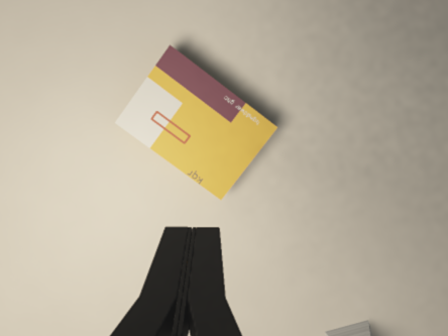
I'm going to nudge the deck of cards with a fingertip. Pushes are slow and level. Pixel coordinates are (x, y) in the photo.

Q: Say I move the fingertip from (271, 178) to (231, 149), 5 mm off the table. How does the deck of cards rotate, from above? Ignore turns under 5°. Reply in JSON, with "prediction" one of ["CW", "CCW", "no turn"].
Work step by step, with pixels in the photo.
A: In the photo, it goes mostly left.
The center of mass is at (197, 124).
The push's line passes through the center of mass.
Pushing left, through the center of mass, slides it with almost no turn.
Answer: {"prediction": "no turn"}
